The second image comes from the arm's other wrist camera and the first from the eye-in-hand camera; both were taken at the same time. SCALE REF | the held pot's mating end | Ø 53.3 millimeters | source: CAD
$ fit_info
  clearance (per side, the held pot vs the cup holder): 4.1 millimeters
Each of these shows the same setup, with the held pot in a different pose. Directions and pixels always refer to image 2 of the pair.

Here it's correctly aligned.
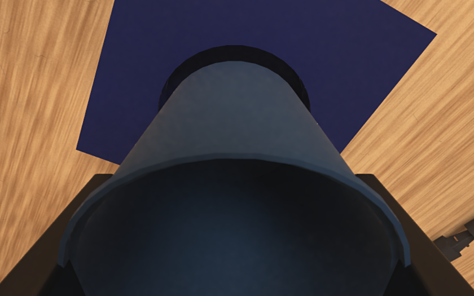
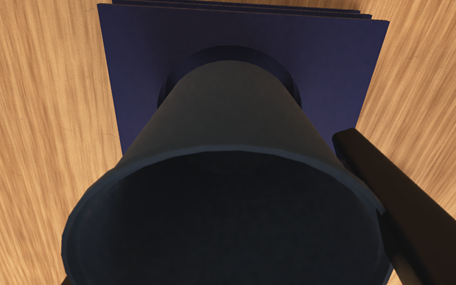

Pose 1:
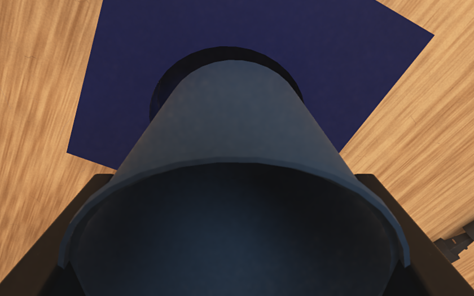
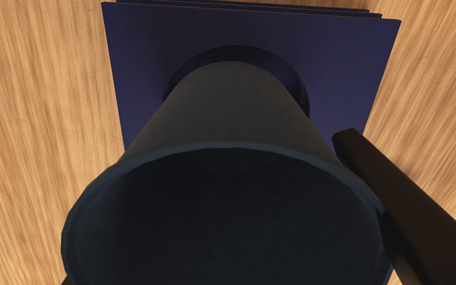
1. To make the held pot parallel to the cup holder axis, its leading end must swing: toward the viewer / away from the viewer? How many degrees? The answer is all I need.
0 degrees
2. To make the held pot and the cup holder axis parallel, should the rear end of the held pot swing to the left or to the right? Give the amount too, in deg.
0 degrees
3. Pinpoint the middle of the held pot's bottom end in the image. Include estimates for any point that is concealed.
[230, 125]

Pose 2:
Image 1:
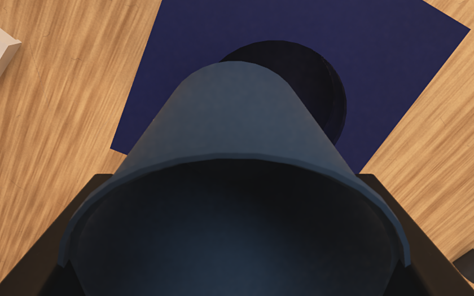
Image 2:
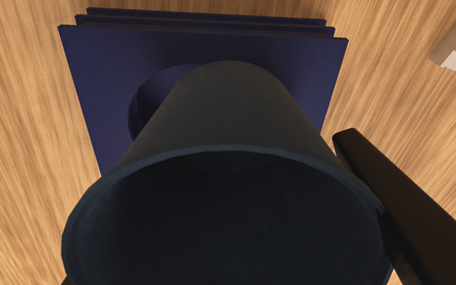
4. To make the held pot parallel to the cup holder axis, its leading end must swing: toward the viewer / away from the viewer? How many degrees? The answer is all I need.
5 degrees toward
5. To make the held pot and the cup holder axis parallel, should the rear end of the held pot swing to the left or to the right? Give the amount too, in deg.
2 degrees right
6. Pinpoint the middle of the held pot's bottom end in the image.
[229, 124]

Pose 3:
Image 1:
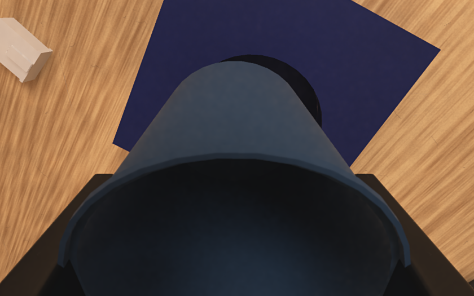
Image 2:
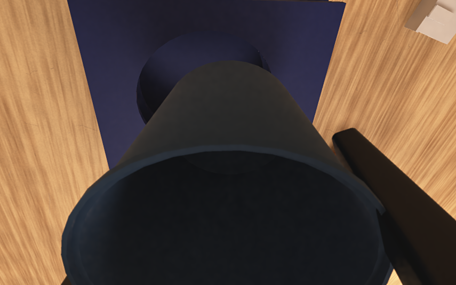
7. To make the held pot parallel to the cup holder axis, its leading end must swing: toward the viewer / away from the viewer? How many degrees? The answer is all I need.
7 degrees toward
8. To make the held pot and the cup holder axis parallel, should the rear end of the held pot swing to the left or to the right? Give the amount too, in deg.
9 degrees right
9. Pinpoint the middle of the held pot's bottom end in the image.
[229, 124]

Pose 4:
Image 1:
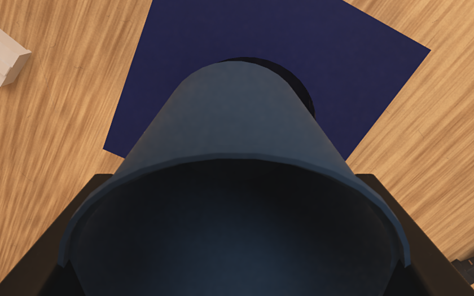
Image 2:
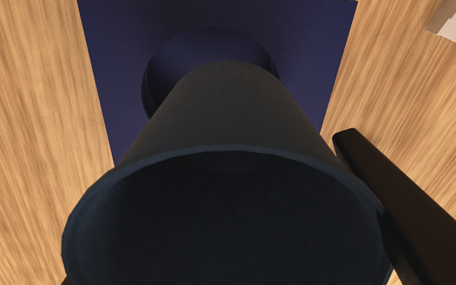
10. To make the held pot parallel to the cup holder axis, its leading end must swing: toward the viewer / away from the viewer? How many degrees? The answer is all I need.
4 degrees toward
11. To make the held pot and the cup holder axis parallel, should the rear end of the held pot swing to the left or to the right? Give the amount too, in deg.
5 degrees right
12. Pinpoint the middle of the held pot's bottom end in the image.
[229, 124]
